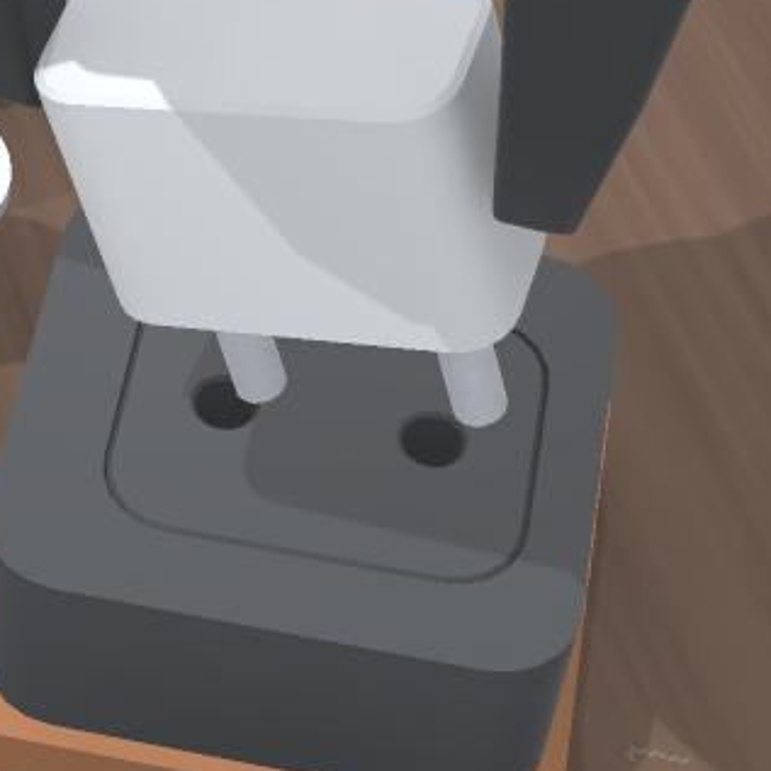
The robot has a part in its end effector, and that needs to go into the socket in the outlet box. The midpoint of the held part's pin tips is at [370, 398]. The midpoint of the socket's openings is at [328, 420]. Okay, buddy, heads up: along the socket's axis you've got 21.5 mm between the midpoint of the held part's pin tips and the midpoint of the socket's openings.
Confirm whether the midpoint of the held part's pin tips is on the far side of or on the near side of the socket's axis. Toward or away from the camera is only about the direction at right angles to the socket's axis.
Near side
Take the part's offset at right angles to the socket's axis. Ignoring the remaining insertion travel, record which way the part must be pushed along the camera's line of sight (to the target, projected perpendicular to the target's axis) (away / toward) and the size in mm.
Away, 13.5 mm
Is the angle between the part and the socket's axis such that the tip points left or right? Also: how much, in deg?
17° right
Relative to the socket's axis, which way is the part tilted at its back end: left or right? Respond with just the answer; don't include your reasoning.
Left
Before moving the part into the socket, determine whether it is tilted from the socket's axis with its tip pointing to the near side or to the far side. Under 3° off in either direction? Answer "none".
none
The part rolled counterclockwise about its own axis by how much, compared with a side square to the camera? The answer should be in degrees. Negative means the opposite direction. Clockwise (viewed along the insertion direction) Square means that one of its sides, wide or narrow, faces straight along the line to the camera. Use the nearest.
-30
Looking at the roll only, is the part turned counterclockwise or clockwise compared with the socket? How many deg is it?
8° clockwise
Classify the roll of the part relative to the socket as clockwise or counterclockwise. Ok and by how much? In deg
8° clockwise
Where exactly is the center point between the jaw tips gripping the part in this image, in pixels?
[276, 126]
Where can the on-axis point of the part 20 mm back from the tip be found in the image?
[318, 232]
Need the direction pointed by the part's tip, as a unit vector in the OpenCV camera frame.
[0.28, 0.66, 0.69]
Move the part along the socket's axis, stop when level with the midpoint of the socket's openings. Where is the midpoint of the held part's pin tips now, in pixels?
[346, 546]
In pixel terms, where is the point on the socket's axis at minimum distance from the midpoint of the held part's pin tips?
[350, 268]
